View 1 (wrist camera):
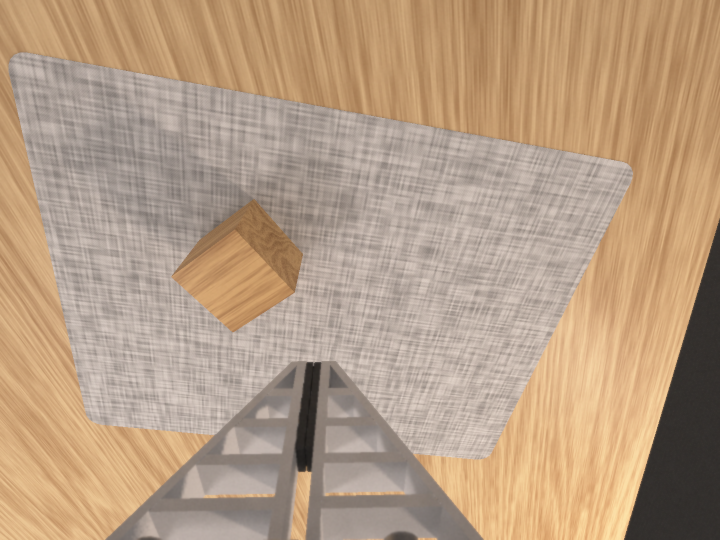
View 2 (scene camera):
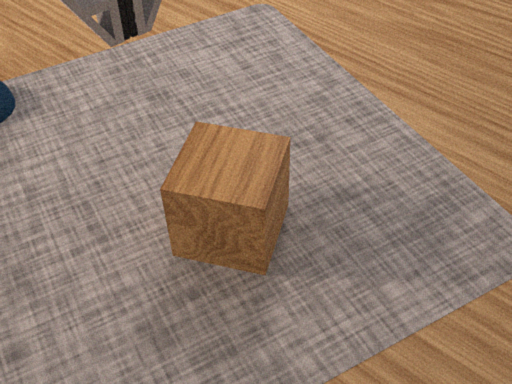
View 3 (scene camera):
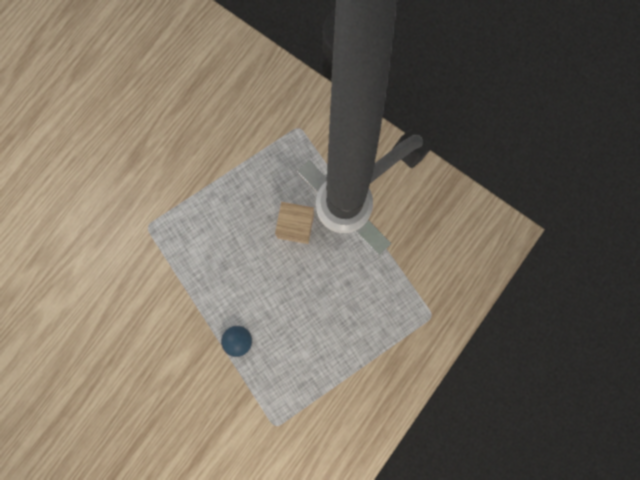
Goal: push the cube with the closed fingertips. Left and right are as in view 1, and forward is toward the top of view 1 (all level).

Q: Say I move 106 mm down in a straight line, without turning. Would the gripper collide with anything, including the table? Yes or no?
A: No
